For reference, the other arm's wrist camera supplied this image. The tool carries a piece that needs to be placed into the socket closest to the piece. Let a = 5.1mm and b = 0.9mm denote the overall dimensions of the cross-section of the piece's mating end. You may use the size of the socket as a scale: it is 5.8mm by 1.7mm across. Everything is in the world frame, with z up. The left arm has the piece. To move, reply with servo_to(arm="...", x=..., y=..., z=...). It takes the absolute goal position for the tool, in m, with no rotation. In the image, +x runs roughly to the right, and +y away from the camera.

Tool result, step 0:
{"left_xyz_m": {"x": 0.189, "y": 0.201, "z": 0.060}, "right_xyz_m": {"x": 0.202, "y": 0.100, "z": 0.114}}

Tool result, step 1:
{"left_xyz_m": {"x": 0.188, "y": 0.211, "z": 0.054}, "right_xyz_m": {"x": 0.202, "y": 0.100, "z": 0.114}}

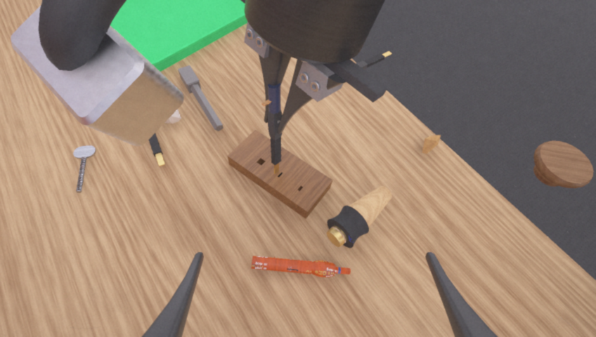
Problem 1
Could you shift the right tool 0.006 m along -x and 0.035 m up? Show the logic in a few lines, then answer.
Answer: Now at {"x": 0.202, "y": 0.100, "z": 0.114}
Move by {"x": -0.006, "y": 0.000, "z": 0.035}
x: 0.202 - 0.006 = 0.196
y: 0.100 + 0.000 = 0.100
z: 0.114 + 0.035 = 0.149
So: servo_to(arm="right", x=0.196, y=0.100, z=0.149)
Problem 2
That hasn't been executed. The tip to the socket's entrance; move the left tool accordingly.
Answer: servo_to(arm="left", x=0.191, y=0.209, z=0.054)
